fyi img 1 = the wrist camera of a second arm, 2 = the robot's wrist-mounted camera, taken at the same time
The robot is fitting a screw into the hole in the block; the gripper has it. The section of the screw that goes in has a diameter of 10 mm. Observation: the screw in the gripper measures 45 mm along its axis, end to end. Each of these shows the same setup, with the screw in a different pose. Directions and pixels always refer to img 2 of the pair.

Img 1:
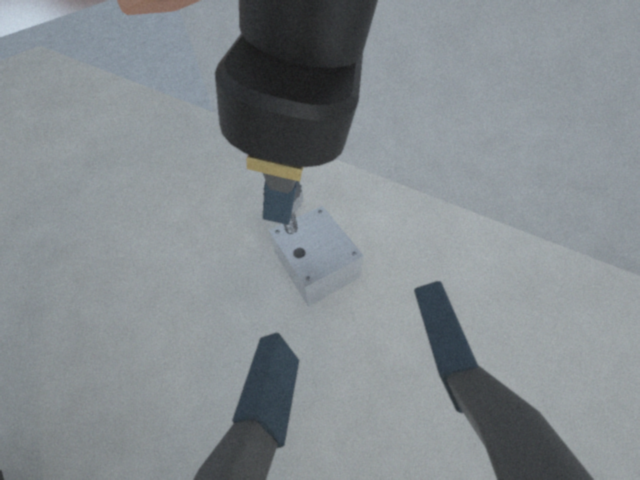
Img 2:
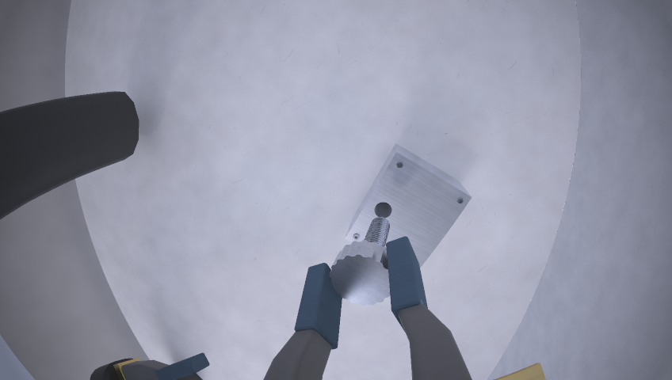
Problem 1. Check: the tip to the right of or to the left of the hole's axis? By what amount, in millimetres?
1 mm left
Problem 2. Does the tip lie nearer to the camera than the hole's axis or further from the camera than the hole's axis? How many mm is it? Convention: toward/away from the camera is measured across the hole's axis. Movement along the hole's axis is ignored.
4 mm nearer
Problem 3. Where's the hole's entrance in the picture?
(383, 210)
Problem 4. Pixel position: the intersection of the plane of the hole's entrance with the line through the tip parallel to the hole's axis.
(382, 204)

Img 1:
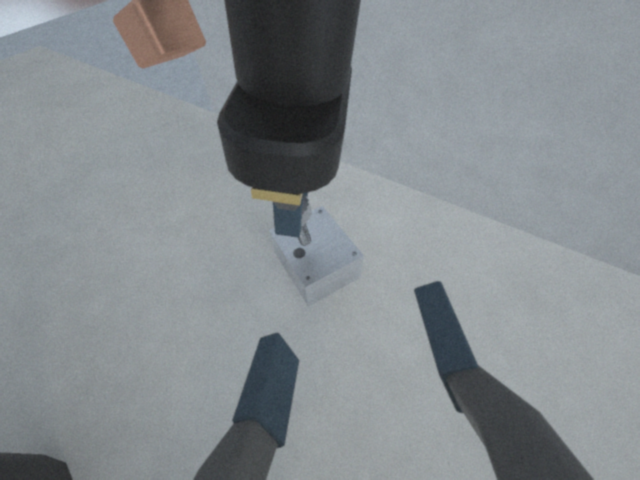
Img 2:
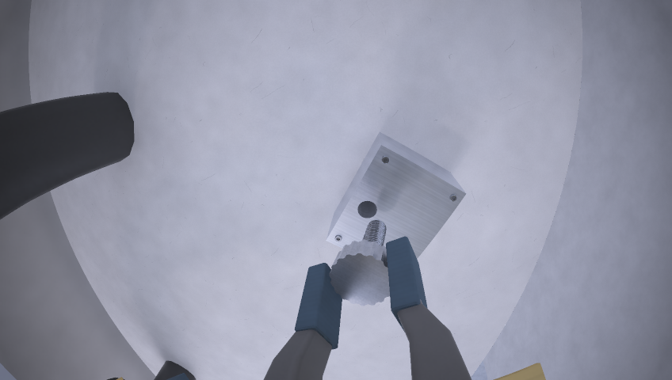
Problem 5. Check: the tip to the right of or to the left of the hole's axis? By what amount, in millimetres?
5 mm right
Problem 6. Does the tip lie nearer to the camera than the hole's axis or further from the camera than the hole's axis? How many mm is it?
4 mm further
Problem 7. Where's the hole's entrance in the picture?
(367, 209)
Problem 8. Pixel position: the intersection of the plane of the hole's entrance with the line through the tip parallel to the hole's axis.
(376, 215)
